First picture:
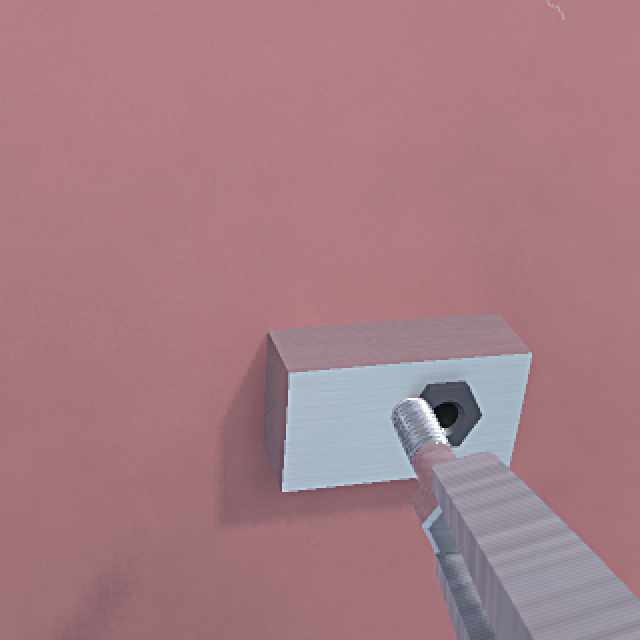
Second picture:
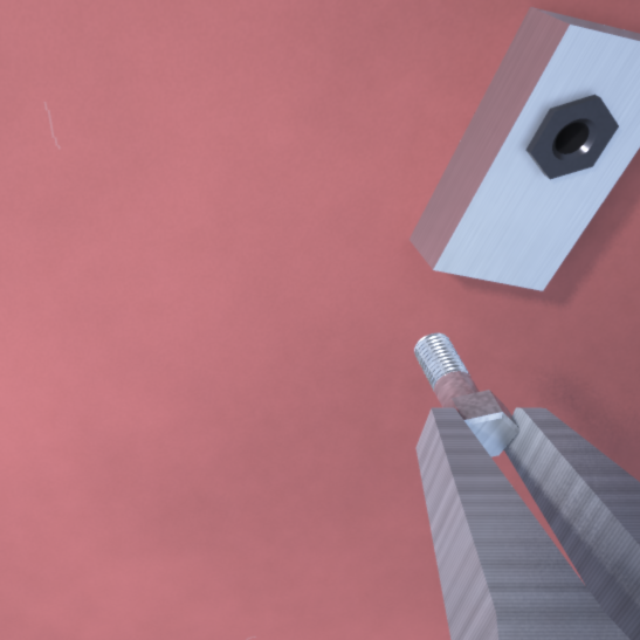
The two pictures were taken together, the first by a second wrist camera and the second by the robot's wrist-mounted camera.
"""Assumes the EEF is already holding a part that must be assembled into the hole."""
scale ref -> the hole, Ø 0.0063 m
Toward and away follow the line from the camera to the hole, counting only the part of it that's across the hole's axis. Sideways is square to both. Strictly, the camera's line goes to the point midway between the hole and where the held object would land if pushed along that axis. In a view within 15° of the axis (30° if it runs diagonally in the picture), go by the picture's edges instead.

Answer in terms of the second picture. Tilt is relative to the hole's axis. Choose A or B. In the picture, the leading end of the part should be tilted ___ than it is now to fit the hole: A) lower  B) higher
A
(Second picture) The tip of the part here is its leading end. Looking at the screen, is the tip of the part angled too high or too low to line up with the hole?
Too high
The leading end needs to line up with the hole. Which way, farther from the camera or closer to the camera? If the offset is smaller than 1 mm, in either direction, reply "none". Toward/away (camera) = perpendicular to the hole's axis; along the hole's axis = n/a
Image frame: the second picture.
Farther
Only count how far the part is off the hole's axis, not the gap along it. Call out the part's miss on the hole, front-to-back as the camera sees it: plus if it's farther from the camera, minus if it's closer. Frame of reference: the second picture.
-17 mm
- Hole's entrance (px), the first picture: x=445, y=418
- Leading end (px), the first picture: x=410, y=413
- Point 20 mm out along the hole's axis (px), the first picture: x=485, y=482
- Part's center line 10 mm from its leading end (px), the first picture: x=431, y=457
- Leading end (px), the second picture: x=431, y=346
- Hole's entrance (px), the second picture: x=574, y=139
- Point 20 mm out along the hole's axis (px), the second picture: x=631, y=177
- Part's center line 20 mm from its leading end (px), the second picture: x=473, y=423
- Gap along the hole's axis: 42 mm
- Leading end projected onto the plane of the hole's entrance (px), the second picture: x=359, y=239
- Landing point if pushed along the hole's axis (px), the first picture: x=321, y=274
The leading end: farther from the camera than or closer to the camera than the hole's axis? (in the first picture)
Closer
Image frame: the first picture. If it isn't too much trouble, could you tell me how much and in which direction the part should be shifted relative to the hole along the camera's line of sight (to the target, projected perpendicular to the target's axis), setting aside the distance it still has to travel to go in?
43 mm away from the camera
